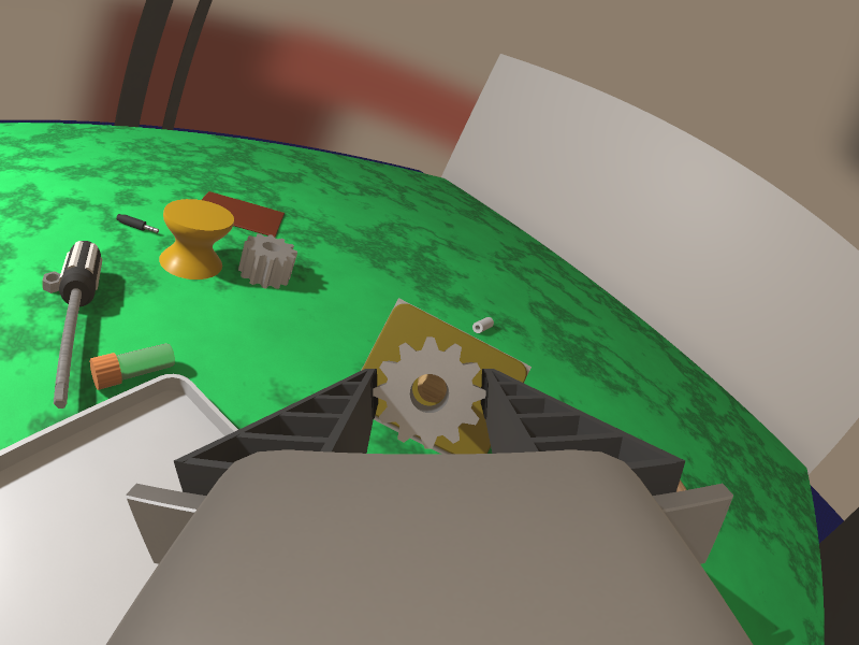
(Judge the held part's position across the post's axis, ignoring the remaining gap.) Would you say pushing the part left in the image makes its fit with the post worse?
Yes
